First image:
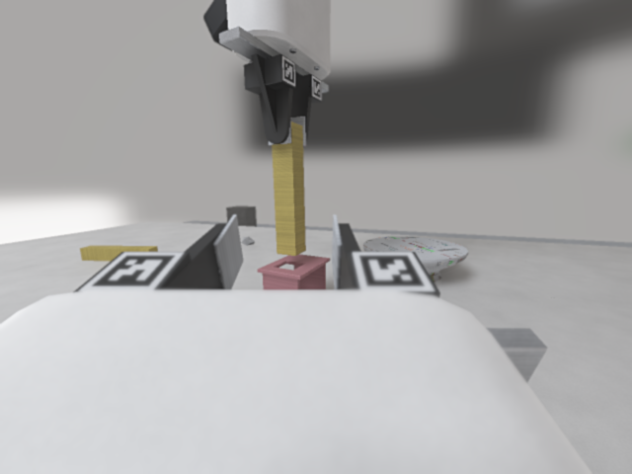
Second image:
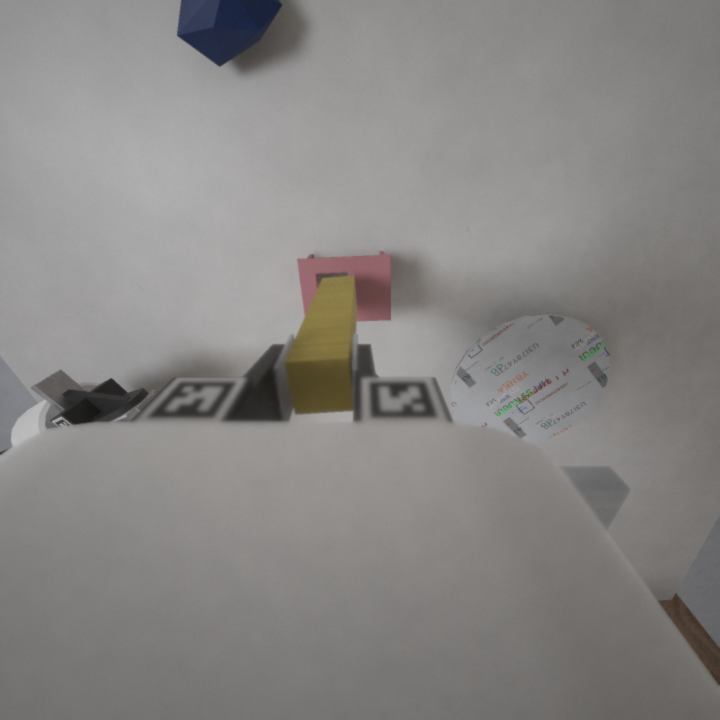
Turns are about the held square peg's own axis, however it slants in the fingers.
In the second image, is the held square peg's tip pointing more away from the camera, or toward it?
away

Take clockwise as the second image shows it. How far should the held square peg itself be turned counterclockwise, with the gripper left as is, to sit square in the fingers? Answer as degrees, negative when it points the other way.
-4

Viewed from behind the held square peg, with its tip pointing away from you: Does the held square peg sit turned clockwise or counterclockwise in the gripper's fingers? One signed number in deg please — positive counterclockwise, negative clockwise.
4
